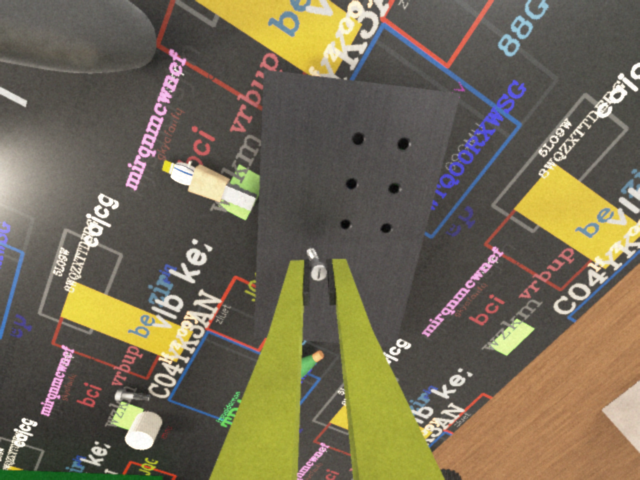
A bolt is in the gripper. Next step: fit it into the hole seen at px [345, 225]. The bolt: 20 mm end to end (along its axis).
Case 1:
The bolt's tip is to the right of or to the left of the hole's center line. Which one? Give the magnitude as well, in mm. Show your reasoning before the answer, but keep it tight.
Tip at [311, 251], hole at [345, 225]
Gap along the axis ≈ 7.9 mm
Pushed straight in, it lands at [311, 244]
Its miss has a component of 36.2 px left
Scale that way ≈ 2.03 px/mm
Offset = 36.2 / 2.03 = 17.8 mm
=> 17.8 mm left
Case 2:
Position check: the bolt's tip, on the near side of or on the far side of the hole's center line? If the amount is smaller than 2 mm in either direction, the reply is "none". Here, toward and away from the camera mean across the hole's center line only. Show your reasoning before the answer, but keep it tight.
Tip at [311, 251], hole at [345, 225]
Gap along the axis ≈ 7.9 mm
Pushed straight in, it lands at [311, 244]
Its miss has a component of 15.7 px to the far side
Scale that way ≈ 1.86 px/mm
Offset = 15.7 / 1.86 = 8.4 mm
=> far side
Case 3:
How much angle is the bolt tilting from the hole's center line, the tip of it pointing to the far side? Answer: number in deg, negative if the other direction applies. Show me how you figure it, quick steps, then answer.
If it were straight, the bolt would be seen about 26° from end-on
It's seen about 30° from end-on
Its tail end leans 30 - 26 = 4° to the far side, so its tip points to the near side
=> -4
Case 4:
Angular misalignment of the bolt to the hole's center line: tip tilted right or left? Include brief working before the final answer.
Tip at [311, 251]
10 mm back along its center line: [314, 262]
If it were straight, that would be at [311, 261]
The difference has a component of 3.7 px right
At about 2.22 px/mm, that's 3.7 / 2.22 = 1.7 mm
Its tail end leans asin(1.7 / 10) = 10° that way, so its tip points left
=> left
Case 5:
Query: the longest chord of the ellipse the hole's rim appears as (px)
10
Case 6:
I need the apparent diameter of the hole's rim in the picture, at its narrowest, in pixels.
9
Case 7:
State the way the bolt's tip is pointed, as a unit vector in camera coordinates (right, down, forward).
[-0.19, -0.44, 0.88]
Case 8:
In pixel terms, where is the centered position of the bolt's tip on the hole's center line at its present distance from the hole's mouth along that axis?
[347, 231]
